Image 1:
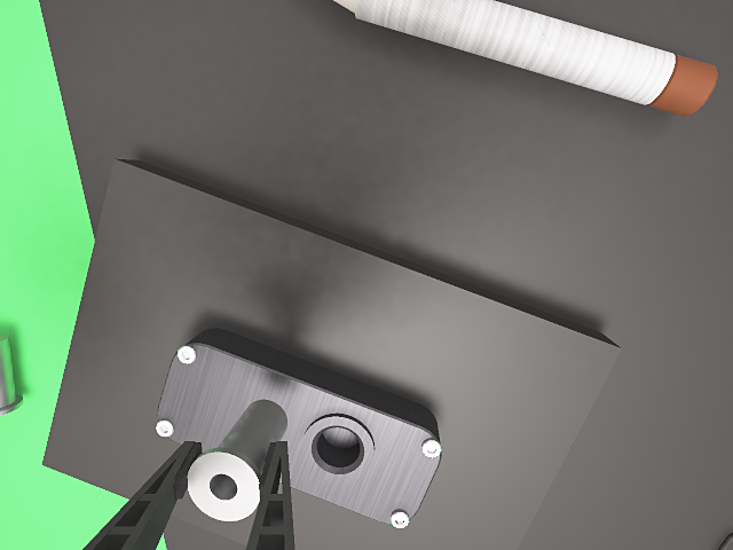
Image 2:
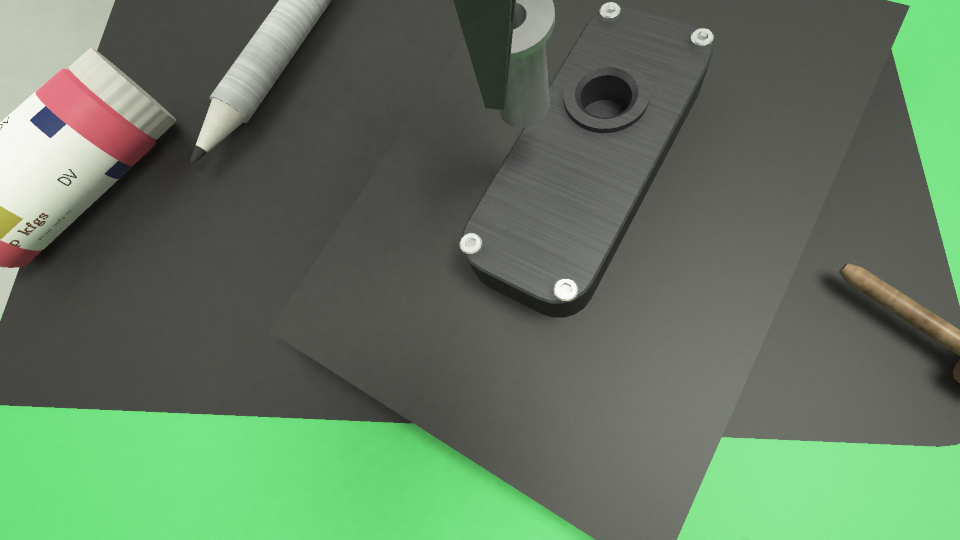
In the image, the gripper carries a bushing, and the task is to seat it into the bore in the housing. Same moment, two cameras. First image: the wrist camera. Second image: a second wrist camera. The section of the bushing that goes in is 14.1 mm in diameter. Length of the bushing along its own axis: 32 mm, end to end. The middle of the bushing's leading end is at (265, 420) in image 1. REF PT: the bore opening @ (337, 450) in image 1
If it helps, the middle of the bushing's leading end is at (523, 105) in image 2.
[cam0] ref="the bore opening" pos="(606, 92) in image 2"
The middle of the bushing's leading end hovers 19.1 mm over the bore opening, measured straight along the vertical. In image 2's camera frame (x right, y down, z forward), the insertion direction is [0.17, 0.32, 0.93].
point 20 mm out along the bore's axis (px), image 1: (329, 486)
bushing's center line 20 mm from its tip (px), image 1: (241, 458)
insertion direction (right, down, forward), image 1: [0.10, -0.19, 0.98]
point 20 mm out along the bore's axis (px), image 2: (610, 45)
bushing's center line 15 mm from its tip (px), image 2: (517, 69)
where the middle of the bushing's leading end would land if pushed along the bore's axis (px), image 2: (529, 144)
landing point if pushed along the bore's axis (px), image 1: (281, 392)

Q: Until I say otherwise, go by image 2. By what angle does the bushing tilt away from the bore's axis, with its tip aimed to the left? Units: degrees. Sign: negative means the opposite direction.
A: -0.1

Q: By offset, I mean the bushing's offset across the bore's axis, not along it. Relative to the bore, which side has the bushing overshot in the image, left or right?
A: Left

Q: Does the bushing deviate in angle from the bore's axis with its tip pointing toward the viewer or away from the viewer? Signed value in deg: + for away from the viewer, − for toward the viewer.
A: 2.5

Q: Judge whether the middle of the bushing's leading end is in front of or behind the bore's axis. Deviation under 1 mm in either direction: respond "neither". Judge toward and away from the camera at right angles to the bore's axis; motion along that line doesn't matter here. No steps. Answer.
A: in front

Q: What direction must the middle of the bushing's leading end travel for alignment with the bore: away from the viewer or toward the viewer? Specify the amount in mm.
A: 16.9 mm away

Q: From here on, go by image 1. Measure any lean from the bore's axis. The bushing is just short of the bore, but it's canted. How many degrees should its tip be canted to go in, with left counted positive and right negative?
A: +2.3°

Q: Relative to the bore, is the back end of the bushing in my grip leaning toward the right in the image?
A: No
